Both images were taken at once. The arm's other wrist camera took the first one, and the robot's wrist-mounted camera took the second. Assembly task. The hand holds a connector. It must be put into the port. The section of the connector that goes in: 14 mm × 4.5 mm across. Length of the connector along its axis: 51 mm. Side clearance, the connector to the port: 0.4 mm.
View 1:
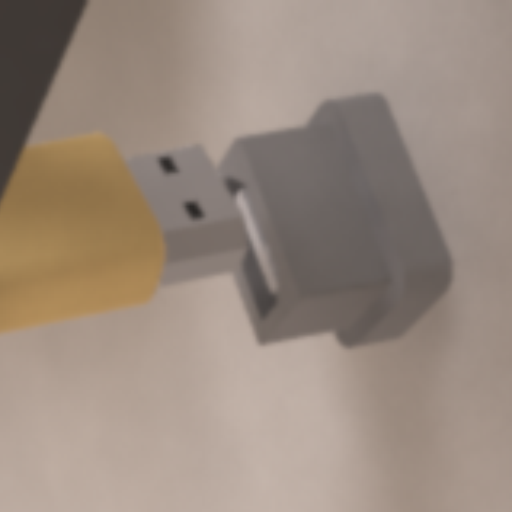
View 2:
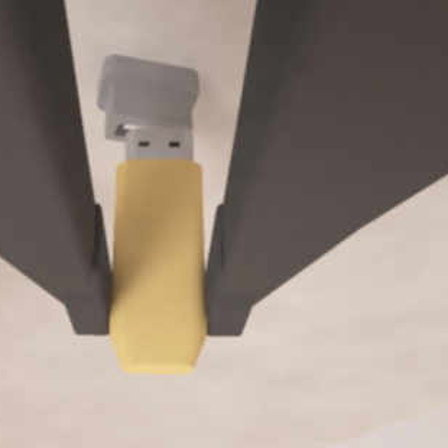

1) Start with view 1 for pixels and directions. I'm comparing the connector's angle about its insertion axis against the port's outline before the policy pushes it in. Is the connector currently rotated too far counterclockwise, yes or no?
Yes.
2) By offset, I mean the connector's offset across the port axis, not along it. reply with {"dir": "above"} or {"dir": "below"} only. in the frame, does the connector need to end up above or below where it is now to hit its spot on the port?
{"dir": "below"}
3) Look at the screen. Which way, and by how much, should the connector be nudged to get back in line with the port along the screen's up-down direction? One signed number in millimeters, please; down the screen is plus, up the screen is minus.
+4.5 mm
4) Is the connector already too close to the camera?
Yes
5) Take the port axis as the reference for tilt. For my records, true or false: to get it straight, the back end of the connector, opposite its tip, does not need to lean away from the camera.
True
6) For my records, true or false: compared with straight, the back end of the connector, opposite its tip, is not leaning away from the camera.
False
